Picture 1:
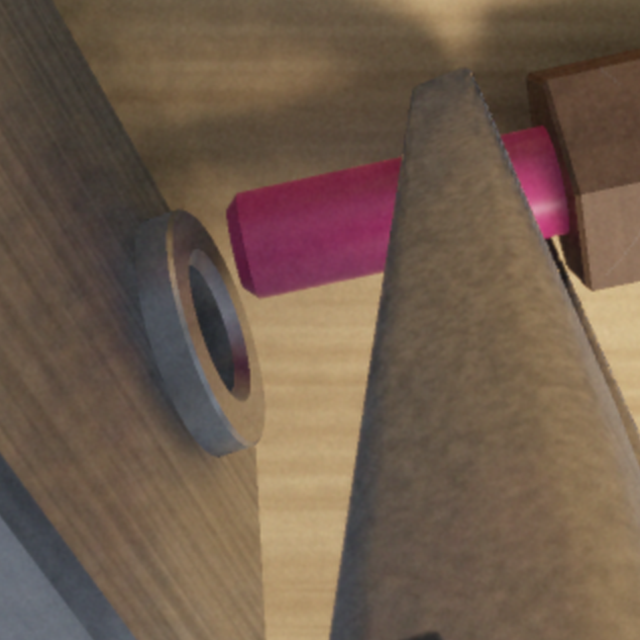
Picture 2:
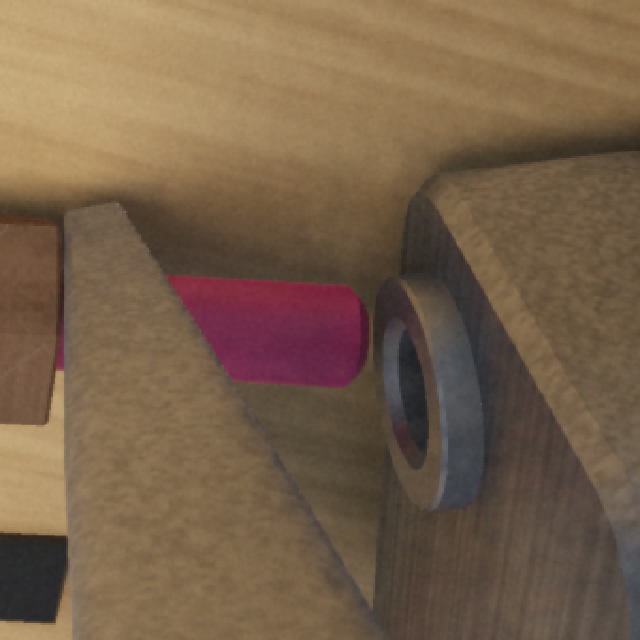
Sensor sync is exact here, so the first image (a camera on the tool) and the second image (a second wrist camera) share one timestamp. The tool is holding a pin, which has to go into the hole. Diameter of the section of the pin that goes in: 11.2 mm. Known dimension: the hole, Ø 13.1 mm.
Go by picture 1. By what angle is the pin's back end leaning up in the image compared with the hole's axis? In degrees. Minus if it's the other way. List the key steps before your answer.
Tip at (235, 248)
30 mm back along its center line: (522, 186)
If it were straight, that would be at (514, 153)
The difference has a component of 33.0 px down in the image
At about 10.05 px/mm, that's 33.0 / 10.05 = 3.3 mm
Its back end leans asin(3.3 / 30) = 6° that way, so its tip points up in the image
=> -6
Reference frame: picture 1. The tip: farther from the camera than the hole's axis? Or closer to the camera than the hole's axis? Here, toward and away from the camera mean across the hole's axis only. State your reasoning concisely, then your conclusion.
Picture 1: tip at (235, 248), hole at (220, 324)
Picture 2: tip at (357, 337), hole at (404, 393)
Let g be the gap along the axis, d the offset away from picture 1's camera, and s the offset downward in picture 1
s ≈ -6.7 mm
In picture 1 it looks 3.8 mm out along the axis: 0.97 g + 0.25 d + 0.01 s = 3.8
In picture 2 it looks -6.4 mm across the axis (down is positive): -0.99 d - 0.14 s = -6.4
Solving: g = 2.1 mm, d = 7.4 mm
=> farther
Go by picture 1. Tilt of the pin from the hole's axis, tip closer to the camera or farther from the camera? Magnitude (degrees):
closer, 9°
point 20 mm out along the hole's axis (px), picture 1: (413, 261)
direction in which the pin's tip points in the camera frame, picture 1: [-0.97, 0.22, 0.08]
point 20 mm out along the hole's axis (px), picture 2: (207, 413)
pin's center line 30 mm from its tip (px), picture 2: (79, 320)
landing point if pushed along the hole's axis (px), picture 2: (376, 335)
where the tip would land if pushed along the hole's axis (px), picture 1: (216, 255)
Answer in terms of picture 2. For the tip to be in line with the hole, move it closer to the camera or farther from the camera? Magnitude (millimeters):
closer, 7.8 mm
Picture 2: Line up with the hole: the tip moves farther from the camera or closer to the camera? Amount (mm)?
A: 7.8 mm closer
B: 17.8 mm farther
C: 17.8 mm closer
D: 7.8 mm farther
A
